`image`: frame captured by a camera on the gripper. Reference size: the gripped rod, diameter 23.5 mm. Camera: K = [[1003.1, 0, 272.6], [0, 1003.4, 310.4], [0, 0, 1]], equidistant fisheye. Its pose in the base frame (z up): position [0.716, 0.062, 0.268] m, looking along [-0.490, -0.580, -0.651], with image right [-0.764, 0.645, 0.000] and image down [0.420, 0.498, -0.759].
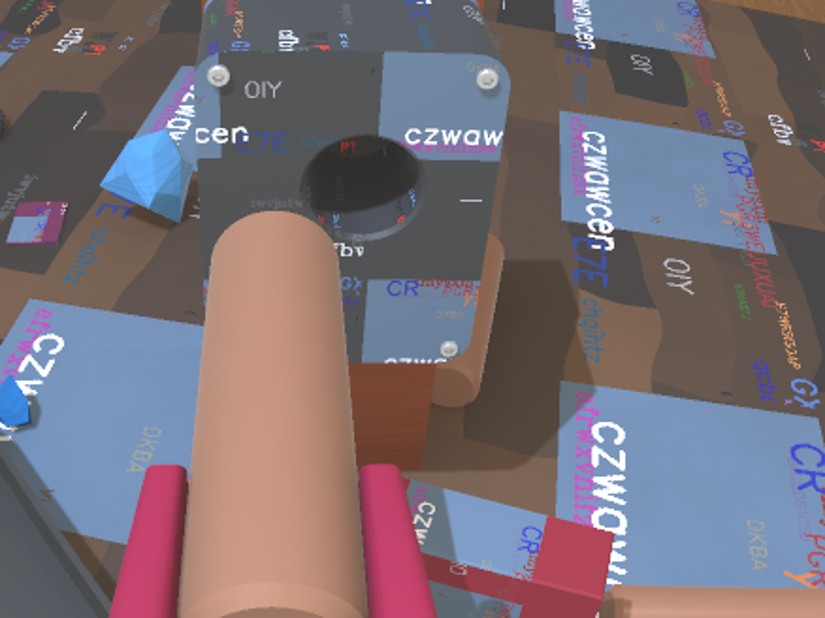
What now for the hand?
Tilt the gripped rod's rear end 5 deg to the far side, pivoting on its tip. Move the gripped rod 19.2 mm right and 14.2 mm to the far side. Then guide it straight in.
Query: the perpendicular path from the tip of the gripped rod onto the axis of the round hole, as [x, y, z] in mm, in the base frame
[-15.5, 13.1, -12.5]
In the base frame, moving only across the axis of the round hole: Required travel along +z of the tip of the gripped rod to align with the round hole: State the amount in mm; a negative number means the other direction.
-12.5
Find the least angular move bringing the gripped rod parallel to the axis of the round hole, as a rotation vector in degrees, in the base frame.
[-4, 3, 0]
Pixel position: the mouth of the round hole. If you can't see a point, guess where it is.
(364, 189)
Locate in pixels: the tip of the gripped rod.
(274, 260)
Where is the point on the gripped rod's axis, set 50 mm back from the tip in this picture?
(273, 446)
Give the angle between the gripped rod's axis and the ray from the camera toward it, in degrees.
33 deg
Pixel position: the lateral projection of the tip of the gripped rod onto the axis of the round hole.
(379, 311)
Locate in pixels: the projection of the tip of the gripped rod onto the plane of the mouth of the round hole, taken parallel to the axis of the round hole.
(274, 141)
